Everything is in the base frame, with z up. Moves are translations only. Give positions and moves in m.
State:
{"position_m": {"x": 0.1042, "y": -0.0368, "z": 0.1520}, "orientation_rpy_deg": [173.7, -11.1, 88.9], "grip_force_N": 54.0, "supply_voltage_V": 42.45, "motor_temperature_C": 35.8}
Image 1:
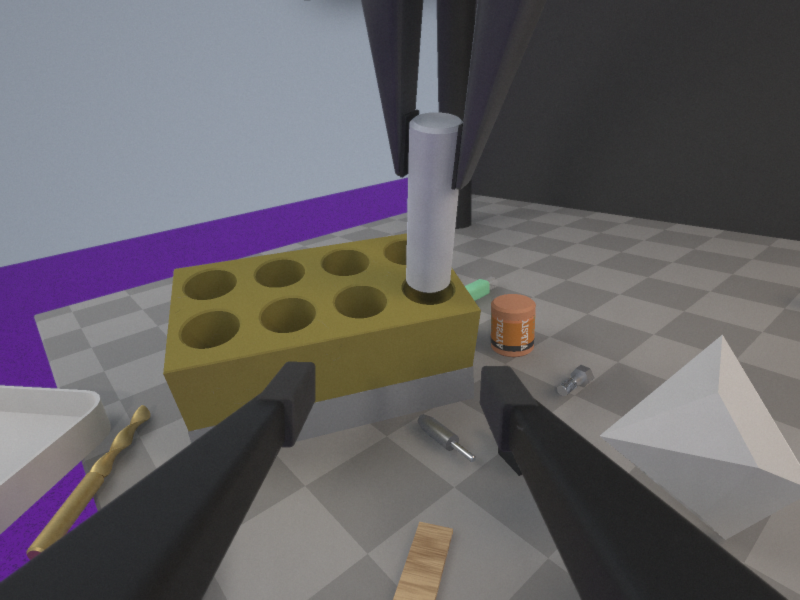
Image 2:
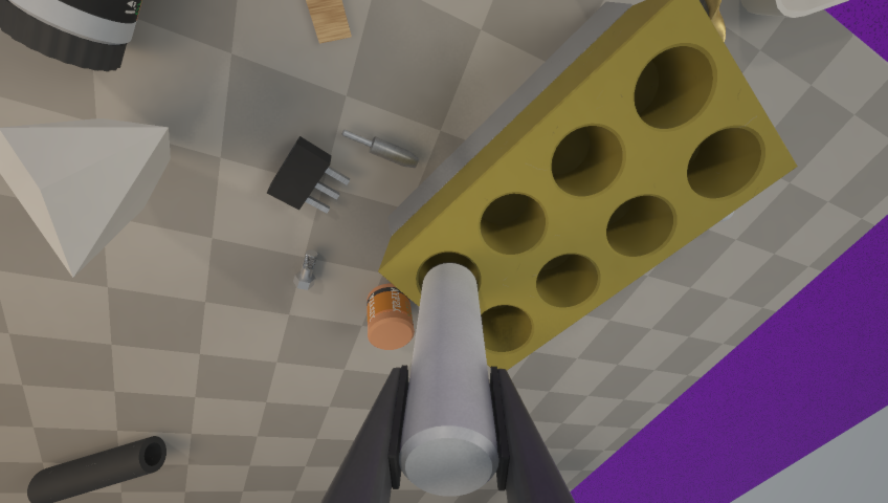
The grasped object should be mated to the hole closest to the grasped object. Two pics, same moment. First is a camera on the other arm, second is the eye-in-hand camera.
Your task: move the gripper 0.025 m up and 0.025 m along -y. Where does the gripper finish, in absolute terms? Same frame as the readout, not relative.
{"x": 0.1042, "y": -0.0618, "z": 0.1770}
